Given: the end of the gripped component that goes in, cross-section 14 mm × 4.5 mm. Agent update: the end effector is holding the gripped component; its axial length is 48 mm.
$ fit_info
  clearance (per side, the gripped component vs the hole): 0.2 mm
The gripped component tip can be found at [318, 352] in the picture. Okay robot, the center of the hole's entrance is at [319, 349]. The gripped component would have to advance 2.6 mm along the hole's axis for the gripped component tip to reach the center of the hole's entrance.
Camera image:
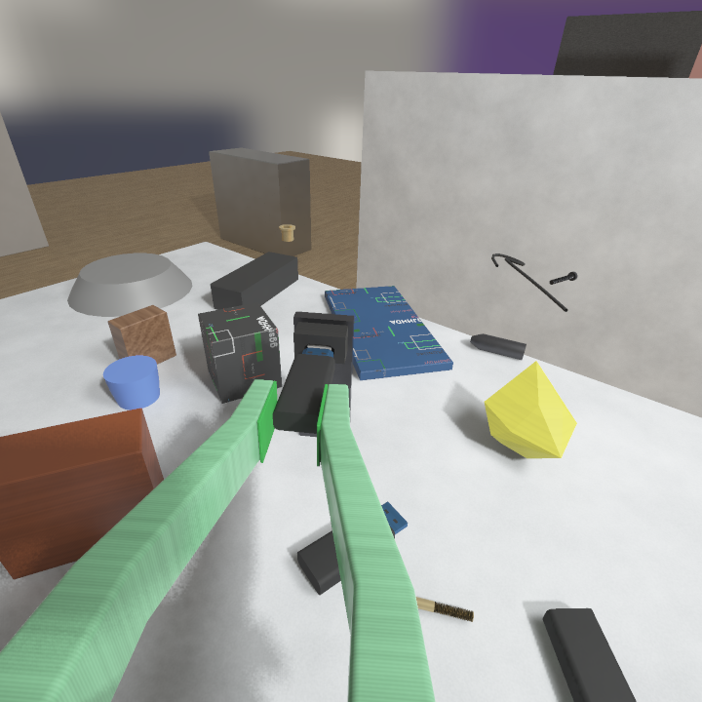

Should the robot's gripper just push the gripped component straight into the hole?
Yes. It's lined up and straight, so guide it straight in.
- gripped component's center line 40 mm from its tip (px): [300, 408]
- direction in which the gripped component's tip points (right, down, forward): [0.10, -0.53, 0.84]
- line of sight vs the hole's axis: 34°
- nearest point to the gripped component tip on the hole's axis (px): [318, 352]
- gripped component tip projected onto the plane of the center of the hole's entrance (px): [319, 349]
